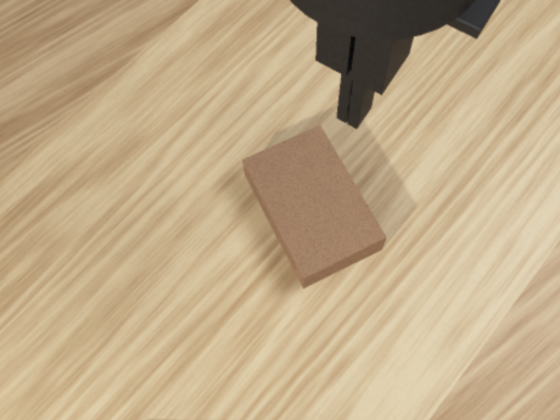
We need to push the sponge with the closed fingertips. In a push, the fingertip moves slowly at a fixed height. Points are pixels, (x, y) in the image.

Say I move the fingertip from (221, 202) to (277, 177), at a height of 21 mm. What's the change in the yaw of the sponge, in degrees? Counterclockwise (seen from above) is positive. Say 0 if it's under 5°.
-20
